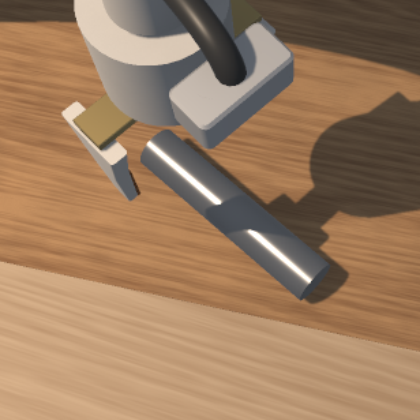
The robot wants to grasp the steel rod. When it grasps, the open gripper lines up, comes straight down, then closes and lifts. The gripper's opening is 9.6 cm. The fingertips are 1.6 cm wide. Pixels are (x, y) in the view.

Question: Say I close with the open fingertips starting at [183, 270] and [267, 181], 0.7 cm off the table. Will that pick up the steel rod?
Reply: Yes.
